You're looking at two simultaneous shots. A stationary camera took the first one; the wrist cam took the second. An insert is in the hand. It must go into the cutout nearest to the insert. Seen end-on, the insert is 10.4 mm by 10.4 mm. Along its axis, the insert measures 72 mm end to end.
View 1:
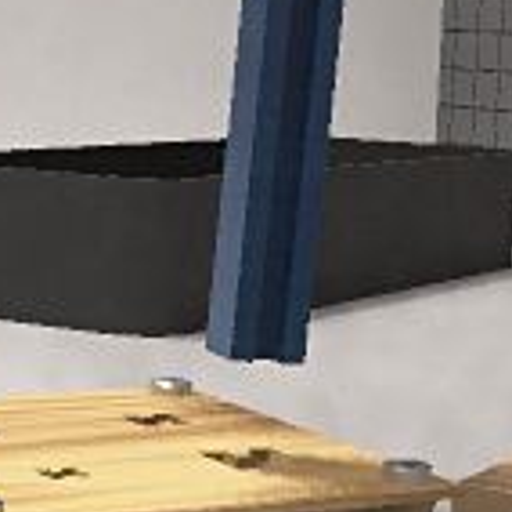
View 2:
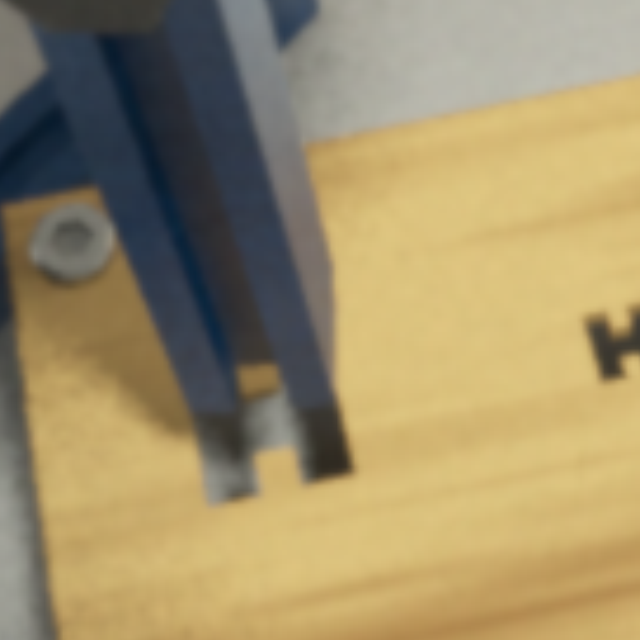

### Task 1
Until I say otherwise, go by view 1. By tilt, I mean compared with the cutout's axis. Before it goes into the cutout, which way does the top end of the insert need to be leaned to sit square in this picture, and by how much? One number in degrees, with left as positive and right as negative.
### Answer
4°
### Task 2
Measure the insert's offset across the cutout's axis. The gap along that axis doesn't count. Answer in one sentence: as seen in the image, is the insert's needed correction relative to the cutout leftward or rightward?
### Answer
Its needed correction is rightward.
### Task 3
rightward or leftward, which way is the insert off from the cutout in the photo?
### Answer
leftward
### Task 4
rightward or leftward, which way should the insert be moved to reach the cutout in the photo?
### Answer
rightward
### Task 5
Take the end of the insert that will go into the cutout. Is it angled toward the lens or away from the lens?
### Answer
Toward the lens
